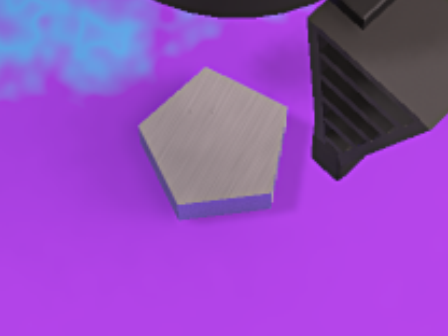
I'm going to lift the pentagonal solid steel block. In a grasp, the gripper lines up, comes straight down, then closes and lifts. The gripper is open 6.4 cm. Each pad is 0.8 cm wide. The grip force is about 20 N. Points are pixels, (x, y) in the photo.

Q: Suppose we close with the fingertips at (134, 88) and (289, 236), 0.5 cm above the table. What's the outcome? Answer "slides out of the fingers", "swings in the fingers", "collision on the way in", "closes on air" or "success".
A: success
